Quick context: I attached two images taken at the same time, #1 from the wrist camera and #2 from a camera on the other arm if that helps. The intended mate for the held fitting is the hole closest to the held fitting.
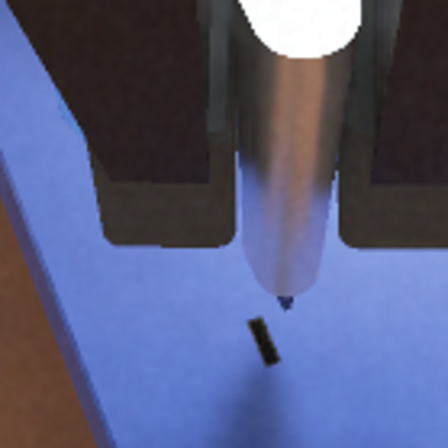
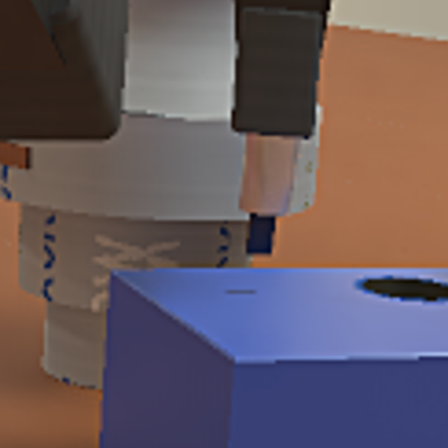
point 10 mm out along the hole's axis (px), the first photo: (264, 293)
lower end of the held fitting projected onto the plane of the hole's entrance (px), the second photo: (255, 293)
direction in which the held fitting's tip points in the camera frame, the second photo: [-0.14, 0.97, 0.21]
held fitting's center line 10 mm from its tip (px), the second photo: (267, 183)
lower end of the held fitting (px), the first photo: (278, 291)
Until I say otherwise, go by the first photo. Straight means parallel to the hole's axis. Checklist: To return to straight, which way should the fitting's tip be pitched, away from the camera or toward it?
The tip should be pitched 3° away from the camera.
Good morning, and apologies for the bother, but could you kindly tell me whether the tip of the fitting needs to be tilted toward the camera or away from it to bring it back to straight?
Away
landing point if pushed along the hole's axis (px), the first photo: (278, 317)
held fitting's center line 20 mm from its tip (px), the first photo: (286, 164)
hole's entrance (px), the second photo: (240, 290)
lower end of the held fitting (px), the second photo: (258, 254)
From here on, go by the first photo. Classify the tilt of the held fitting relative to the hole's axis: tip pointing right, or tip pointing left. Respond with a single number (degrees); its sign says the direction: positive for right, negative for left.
-1
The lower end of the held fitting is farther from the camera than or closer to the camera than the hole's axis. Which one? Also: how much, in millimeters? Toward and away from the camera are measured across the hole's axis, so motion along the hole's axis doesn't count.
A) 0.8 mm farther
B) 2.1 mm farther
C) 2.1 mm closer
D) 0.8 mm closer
B
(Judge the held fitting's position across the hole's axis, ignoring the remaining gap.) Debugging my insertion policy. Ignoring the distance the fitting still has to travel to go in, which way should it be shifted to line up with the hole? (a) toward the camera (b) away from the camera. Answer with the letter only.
a
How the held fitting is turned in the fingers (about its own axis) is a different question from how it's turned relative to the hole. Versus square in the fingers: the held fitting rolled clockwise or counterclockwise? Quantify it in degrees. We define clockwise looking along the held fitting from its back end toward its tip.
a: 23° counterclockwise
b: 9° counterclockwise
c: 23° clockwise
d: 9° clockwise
a
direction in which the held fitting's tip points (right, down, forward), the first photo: [-0.01, 0.39, 0.92]
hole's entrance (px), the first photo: (263, 341)
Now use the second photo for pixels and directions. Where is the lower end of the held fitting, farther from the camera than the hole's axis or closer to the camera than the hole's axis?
closer
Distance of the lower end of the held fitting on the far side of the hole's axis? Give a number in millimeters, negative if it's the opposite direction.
-1.1
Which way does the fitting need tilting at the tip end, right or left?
Right
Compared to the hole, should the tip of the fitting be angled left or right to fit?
Right.
